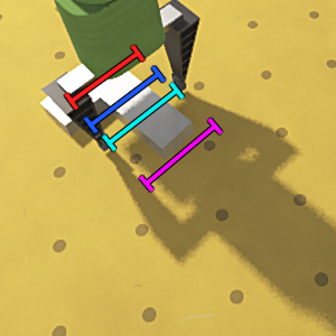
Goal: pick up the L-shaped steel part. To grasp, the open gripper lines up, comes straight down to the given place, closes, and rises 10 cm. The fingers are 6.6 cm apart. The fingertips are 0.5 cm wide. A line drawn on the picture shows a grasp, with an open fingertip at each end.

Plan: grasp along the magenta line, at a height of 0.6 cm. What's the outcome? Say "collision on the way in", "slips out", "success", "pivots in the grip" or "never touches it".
never touches it
